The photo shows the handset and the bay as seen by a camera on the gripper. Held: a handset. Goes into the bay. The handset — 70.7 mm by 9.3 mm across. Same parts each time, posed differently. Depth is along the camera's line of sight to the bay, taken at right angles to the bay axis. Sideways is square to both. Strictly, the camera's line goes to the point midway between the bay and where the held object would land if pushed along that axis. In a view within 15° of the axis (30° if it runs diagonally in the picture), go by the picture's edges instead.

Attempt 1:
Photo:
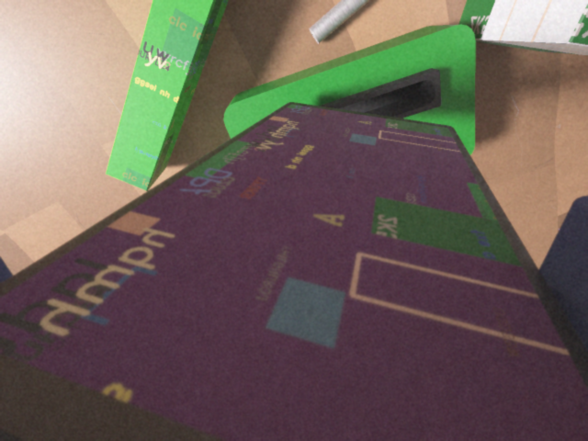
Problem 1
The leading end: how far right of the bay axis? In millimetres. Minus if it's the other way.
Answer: -0.1
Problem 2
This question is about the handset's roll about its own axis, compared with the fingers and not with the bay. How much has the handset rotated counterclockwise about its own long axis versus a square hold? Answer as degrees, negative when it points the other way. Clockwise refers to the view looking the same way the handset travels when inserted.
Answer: -7
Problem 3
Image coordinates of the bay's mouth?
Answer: [356, 115]
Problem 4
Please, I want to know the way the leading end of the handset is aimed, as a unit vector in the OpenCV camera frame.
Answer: [0.28, -0.50, 0.82]

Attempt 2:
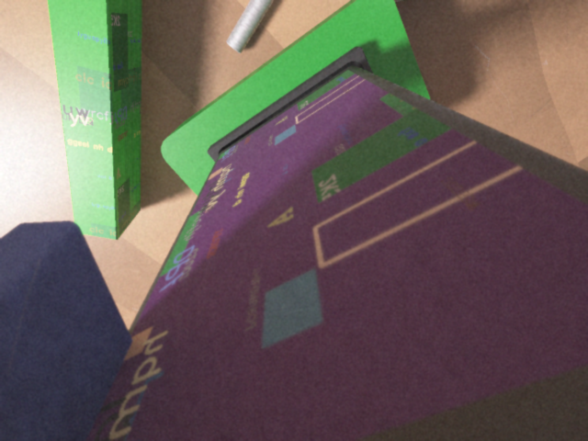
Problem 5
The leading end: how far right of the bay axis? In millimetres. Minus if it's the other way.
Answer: -0.7
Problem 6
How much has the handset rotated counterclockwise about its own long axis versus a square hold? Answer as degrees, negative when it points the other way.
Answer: 31
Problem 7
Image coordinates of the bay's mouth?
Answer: [288, 119]
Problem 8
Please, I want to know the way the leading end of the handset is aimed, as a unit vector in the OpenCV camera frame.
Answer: [-0.03, -0.52, 0.85]

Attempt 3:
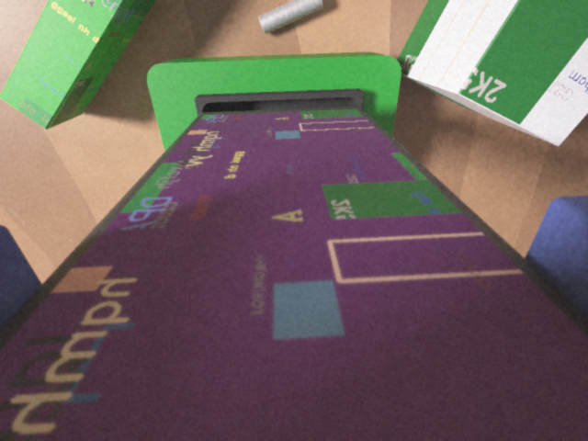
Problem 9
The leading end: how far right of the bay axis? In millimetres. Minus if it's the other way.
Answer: 0.0
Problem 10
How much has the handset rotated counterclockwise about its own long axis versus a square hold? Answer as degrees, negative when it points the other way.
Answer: 0
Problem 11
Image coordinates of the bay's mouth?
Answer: [280, 112]
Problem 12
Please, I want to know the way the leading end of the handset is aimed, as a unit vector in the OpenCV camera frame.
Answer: [-0.05, -0.52, 0.85]

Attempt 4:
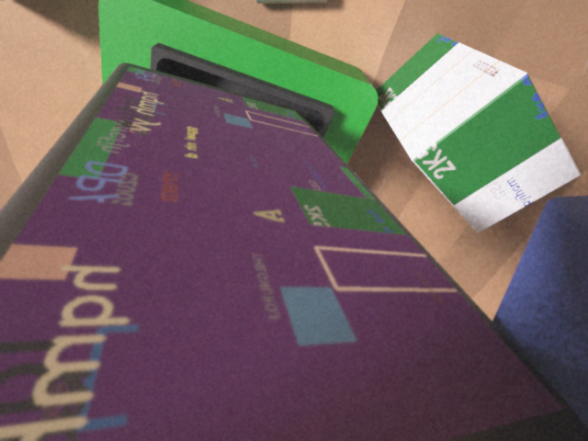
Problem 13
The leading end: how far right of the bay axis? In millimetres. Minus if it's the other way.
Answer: -9.3
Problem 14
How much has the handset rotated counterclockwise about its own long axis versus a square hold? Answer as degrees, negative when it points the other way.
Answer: -20
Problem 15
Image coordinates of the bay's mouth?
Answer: [244, 99]
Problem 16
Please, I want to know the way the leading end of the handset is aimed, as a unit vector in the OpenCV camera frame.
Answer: [-0.28, -0.58, 0.77]

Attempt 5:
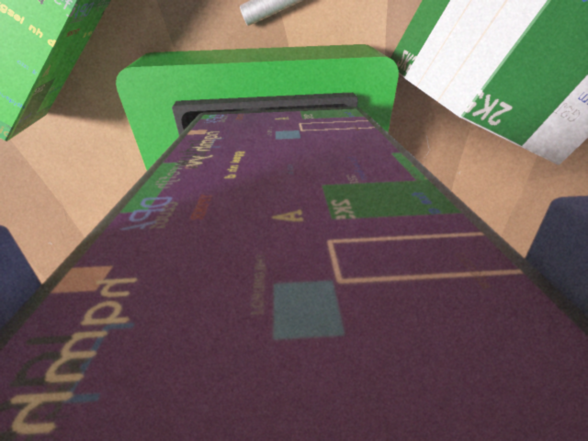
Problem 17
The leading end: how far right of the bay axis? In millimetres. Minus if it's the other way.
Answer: 5.6
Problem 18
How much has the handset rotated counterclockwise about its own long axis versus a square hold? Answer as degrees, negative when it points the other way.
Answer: 0
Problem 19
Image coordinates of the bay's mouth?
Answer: [267, 120]
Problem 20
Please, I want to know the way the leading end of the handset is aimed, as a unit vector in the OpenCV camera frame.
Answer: [-0.05, -0.52, 0.85]

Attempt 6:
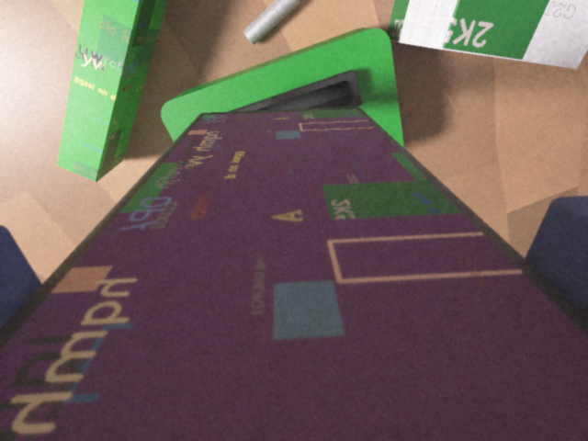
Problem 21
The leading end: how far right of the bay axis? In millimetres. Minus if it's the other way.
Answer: 0.3
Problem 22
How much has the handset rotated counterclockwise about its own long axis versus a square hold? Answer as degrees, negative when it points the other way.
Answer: 0
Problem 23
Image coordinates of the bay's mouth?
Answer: [281, 114]
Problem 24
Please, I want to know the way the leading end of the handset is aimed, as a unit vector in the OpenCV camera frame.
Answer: [-0.05, -0.52, 0.85]

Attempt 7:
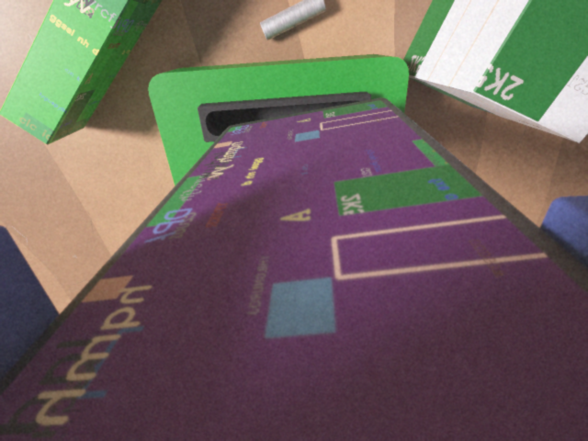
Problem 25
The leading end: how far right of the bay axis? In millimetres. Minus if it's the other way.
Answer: 8.0
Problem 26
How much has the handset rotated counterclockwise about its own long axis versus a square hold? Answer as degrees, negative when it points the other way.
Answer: 9
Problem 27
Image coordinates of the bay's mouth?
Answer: [285, 118]
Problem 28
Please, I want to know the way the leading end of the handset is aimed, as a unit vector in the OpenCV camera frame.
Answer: [0.05, -0.52, 0.86]

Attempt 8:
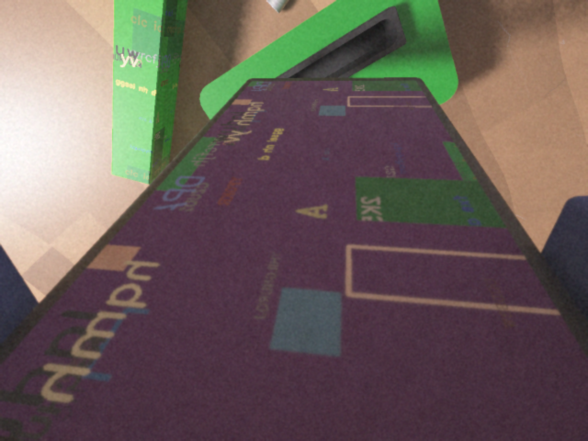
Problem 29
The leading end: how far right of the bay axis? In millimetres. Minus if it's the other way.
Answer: 2.1
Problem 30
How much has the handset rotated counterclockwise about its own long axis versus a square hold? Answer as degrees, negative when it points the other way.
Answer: 1
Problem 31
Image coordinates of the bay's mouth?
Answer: [321, 72]
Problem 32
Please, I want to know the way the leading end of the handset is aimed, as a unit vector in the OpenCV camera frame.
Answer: [0.14, -0.62, 0.77]
